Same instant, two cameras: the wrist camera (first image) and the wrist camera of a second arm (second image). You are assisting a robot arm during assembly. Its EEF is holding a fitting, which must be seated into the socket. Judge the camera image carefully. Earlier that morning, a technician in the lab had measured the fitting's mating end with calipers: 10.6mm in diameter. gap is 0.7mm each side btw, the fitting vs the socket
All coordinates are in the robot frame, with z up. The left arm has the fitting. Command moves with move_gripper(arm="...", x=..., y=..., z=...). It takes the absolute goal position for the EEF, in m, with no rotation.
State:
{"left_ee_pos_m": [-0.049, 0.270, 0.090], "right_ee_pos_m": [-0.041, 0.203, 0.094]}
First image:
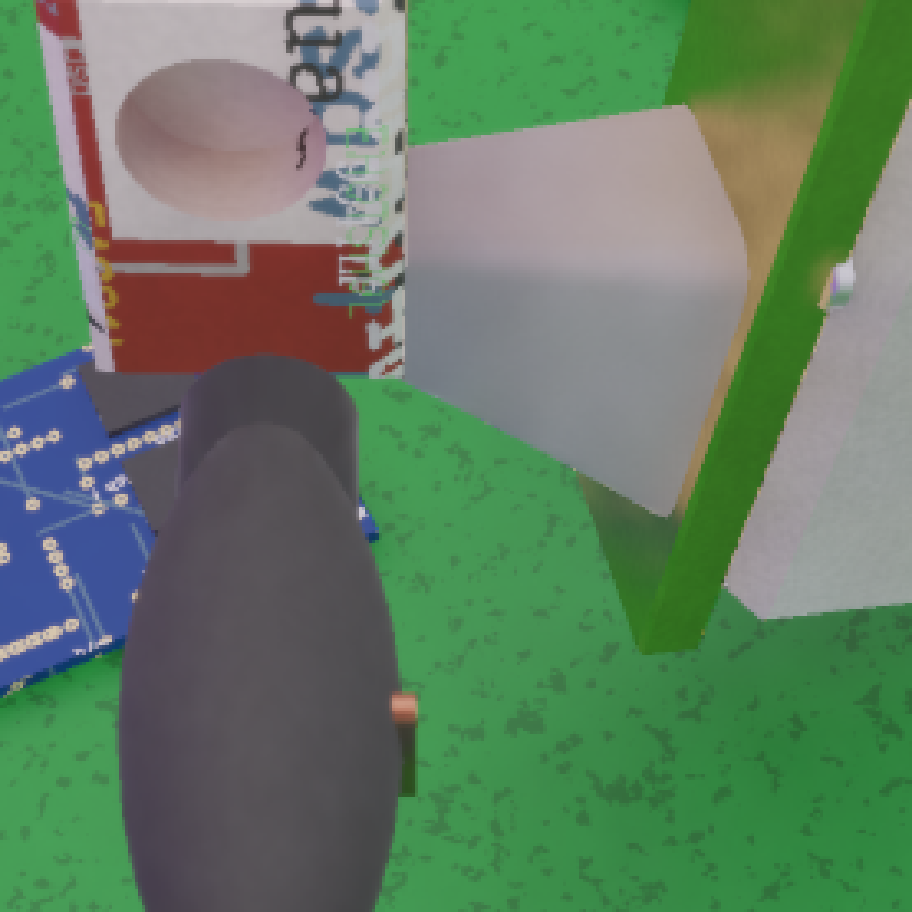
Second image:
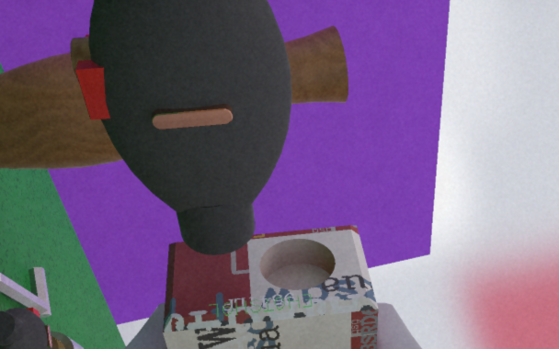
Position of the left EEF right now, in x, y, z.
[-0.049, 0.270, 0.090]
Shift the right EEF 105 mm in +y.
move_gripper(arm="right", x=-0.041, y=0.308, z=0.094)
